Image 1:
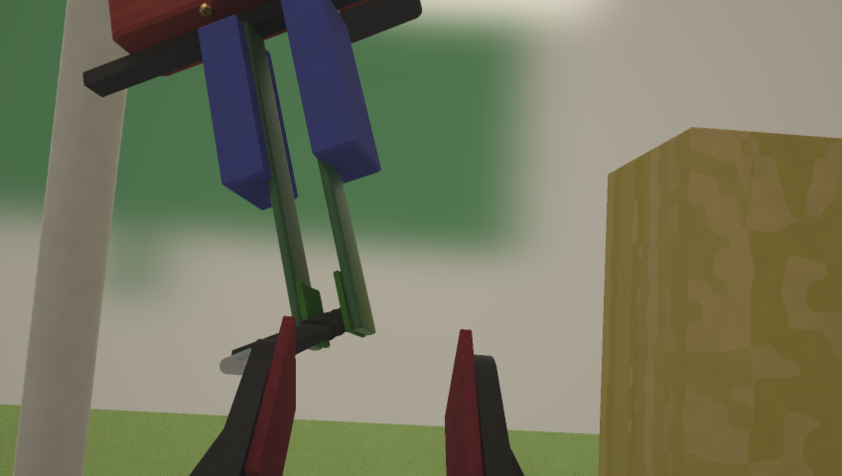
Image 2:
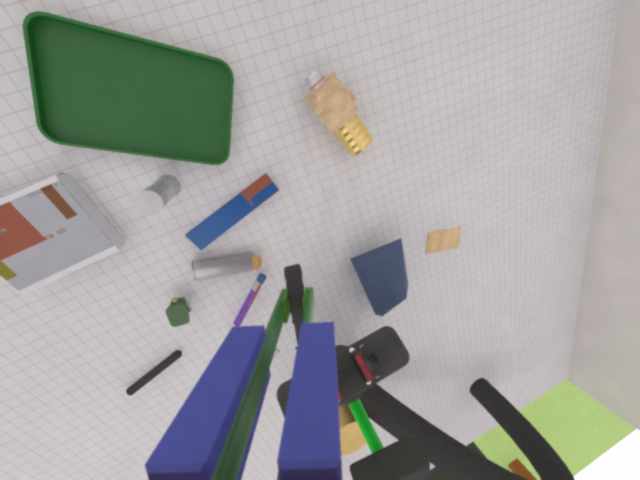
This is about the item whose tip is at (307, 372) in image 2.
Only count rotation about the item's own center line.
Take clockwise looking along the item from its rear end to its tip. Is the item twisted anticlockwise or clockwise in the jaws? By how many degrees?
19° anticlockwise
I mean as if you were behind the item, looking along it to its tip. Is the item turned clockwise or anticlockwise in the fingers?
Anticlockwise
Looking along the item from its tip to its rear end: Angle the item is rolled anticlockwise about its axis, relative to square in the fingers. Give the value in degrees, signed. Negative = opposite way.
-19
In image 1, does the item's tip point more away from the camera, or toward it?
Toward
